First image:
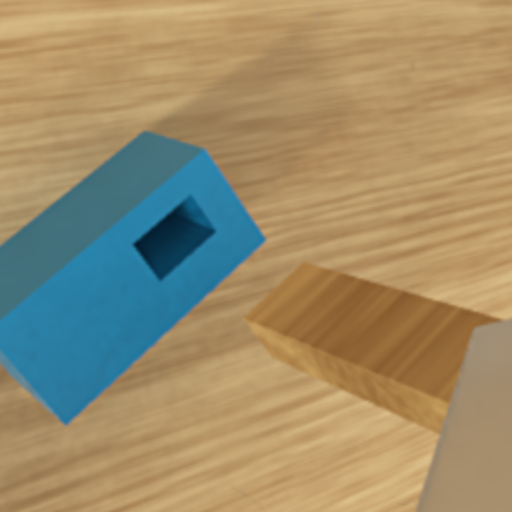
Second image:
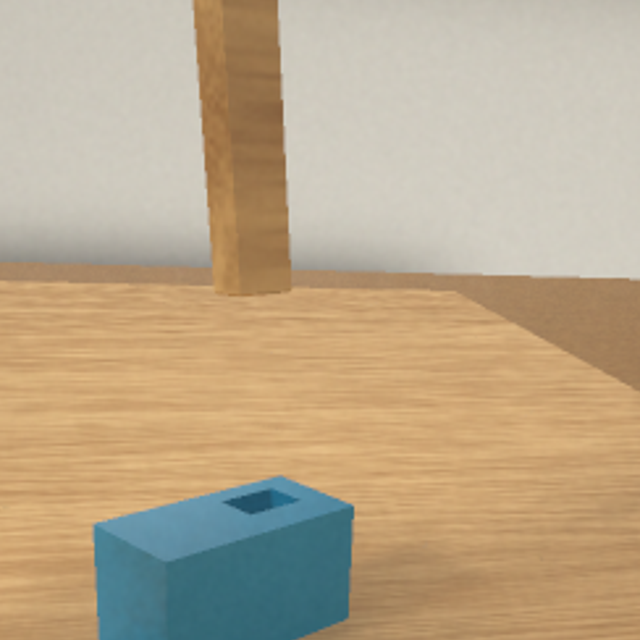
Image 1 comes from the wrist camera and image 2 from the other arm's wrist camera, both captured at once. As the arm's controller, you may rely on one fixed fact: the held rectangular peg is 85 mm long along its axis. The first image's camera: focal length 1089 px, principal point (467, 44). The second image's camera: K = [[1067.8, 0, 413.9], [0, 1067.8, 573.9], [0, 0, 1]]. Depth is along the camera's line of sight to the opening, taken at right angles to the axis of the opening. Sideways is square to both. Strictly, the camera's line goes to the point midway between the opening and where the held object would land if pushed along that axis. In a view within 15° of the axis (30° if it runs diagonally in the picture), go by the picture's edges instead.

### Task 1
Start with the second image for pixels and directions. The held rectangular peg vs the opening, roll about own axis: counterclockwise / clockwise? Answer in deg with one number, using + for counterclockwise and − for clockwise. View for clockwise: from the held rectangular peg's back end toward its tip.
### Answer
-1

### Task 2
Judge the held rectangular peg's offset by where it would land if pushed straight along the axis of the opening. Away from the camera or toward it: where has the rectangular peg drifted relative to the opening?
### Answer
Toward it

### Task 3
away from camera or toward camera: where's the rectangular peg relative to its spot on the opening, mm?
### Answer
toward camera, 2 mm

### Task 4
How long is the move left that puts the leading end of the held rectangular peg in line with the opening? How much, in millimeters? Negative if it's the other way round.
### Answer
-2

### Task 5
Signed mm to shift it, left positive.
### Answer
-2 mm

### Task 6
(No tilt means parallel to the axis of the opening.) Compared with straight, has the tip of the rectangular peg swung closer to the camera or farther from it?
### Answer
closer

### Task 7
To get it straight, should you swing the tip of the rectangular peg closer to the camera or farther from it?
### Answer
farther

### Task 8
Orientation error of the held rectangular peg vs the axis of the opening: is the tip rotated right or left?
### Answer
Right

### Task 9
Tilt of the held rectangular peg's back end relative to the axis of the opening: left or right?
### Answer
Left
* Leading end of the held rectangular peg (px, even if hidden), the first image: (286, 308)
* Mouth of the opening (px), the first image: (175, 237)
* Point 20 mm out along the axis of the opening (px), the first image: (220, 258)
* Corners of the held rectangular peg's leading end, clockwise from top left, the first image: (245, 317), (301, 265), (325, 300), (270, 352)
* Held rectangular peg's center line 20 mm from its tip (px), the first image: (343, 329)
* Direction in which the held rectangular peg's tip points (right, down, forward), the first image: [-0.60, 0.02, 0.80]
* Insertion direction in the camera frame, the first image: [-0.65, -0.07, 0.76]
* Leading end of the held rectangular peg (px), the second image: (253, 293)
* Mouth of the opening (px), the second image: (261, 501)
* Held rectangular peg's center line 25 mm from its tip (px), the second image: (246, 172)
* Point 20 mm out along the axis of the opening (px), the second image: (262, 421)
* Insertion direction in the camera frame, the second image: [-0.07, 0.91, 0.41]
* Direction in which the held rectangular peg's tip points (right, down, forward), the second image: [0.01, 0.94, 0.34]
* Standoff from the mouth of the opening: 50 mm
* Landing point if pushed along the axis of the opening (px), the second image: (251, 504)
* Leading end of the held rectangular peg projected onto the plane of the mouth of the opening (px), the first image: (163, 249)

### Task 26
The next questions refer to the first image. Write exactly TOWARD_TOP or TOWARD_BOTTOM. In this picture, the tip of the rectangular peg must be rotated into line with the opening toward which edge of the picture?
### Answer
TOWARD_TOP

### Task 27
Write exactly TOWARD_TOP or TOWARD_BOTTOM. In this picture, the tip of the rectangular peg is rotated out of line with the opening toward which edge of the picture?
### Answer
TOWARD_BOTTOM
